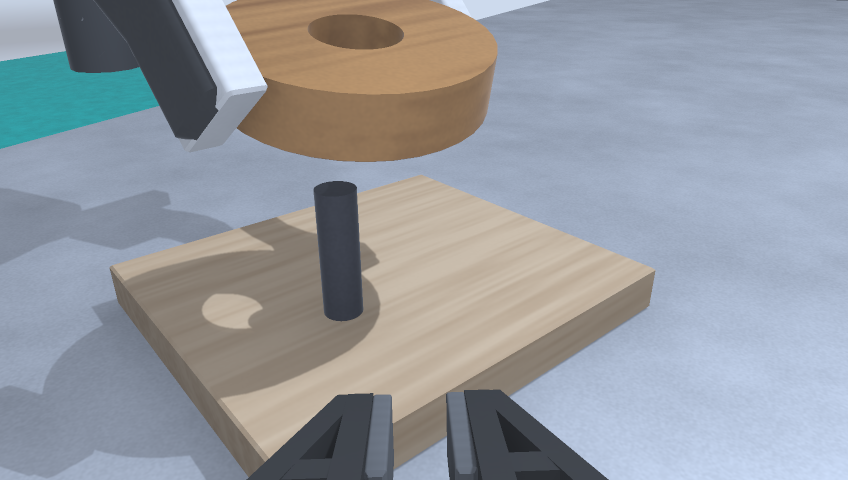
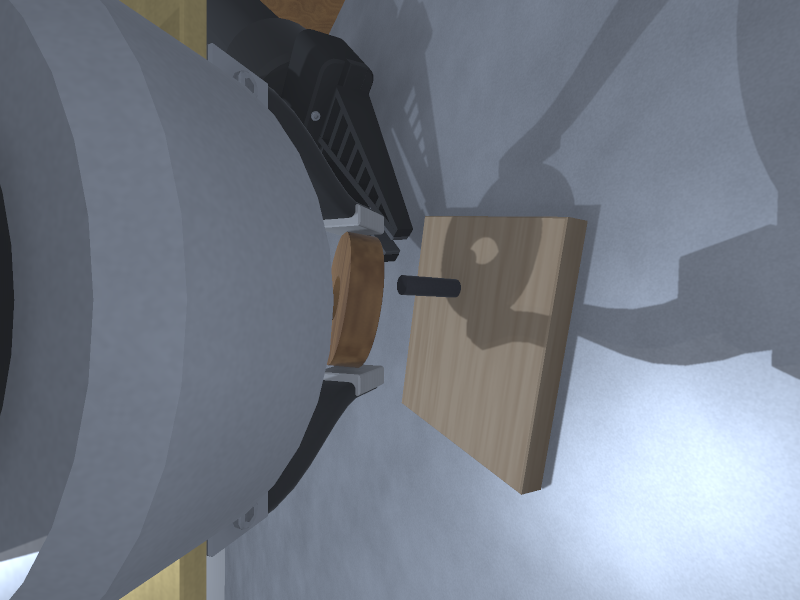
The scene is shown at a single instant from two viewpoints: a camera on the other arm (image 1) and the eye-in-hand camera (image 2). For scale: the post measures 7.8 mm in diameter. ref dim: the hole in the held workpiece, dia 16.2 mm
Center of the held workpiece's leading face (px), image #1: [354, 92]
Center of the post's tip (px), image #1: [335, 188]
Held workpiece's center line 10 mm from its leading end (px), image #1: [356, 37]
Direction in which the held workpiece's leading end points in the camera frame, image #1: [-0.10, 0.79, 0.61]
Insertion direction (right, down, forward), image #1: [0.00, 0.91, 0.42]
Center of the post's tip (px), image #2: [401, 284]
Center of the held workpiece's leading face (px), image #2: [365, 302]
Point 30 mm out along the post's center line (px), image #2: [328, 280]
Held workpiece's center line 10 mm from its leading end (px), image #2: [338, 298]
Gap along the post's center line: 16 mm
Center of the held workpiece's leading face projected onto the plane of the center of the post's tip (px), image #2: [402, 303]
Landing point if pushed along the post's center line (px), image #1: [358, 176]
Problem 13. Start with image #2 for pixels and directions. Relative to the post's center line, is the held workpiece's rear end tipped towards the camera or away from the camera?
Away
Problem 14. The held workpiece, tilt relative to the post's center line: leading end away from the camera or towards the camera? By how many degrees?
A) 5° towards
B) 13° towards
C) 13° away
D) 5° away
B
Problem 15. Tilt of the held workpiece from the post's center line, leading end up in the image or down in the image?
Down
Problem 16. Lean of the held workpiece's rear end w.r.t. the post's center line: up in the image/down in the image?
Up
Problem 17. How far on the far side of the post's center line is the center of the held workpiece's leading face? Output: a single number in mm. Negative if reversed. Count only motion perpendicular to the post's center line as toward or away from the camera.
-2
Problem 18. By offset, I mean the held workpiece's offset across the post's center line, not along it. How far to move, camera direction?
2 mm away from the camera.
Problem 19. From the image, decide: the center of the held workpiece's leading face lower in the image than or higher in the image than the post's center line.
Lower
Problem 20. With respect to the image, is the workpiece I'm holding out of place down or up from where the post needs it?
down
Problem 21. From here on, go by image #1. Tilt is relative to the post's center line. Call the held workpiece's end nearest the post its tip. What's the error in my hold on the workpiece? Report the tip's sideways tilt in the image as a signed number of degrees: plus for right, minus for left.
-4°
